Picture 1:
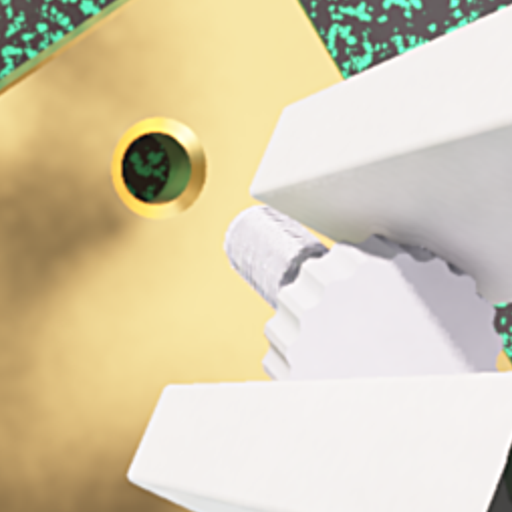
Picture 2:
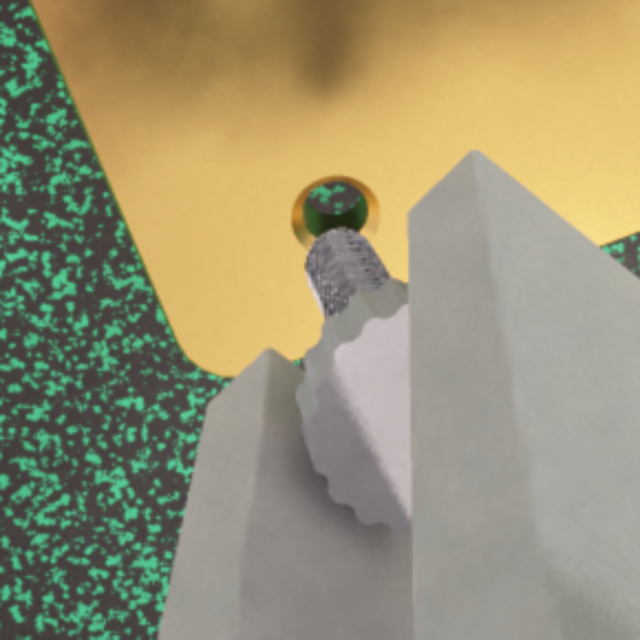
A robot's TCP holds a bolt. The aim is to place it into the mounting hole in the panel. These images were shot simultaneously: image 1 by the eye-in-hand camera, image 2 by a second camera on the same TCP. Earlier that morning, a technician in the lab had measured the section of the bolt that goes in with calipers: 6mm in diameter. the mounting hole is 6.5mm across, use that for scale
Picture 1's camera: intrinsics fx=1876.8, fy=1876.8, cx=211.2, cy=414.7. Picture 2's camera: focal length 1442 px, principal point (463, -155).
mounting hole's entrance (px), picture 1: (159, 168)
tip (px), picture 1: (260, 241)
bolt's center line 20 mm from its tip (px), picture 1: (340, 315)
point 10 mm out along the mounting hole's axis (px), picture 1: (196, 170)
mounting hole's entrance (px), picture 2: (335, 217)
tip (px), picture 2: (339, 262)
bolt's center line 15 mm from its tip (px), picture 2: (374, 326)
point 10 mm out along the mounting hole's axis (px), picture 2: (340, 267)
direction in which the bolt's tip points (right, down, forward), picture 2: [-0.25, -0.03, 0.97]
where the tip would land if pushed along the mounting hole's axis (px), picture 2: (330, 162)
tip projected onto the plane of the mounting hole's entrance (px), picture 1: (181, 230)

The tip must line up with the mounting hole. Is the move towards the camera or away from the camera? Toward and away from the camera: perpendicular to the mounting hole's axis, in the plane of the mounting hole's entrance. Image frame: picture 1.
towards

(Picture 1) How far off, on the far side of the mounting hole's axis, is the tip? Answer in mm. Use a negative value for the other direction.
+2.4

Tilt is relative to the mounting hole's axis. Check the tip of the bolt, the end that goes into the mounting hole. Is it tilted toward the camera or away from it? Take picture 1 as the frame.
Away from it

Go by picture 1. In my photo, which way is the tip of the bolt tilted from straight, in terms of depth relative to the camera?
Away from the camera
